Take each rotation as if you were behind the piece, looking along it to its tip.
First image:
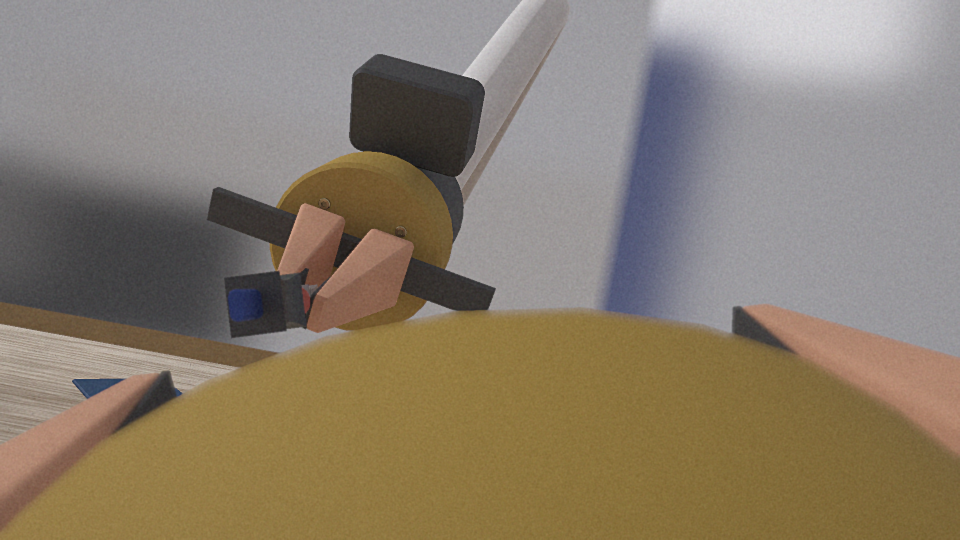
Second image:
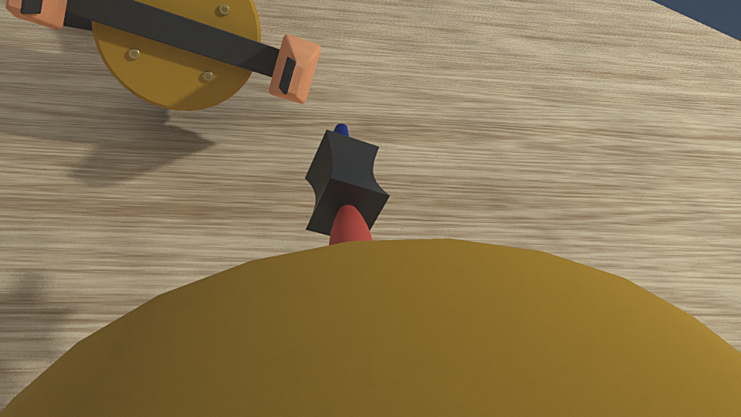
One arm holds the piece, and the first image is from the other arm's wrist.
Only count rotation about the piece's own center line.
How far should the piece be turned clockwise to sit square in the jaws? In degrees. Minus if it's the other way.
-27
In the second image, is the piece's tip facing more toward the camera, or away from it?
Away
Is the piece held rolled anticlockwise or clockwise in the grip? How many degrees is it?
Clockwise, 27°
